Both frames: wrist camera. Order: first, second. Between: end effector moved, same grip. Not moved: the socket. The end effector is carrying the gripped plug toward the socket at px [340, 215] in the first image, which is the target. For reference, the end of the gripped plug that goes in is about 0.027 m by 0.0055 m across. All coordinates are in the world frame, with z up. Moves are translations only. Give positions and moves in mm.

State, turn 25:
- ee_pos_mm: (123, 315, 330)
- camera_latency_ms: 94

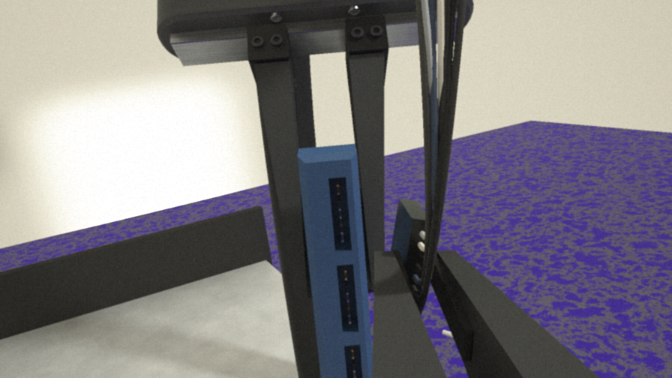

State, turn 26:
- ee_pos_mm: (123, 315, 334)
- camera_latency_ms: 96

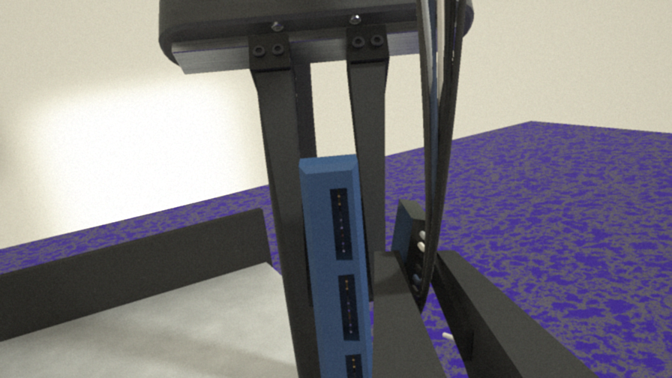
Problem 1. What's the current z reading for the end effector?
334
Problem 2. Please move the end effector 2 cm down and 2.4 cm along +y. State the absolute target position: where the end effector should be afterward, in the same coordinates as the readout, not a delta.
(123, 339, 314)
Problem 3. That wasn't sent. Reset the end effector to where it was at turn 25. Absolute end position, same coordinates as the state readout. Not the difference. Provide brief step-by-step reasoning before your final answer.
Now at (123, 315, 334)
Move by (0, 0, -4)
x: 123 + 0 = 123
y: 315 + 0 = 315
z: 334 - 4 = 330
So: (123, 315, 330)
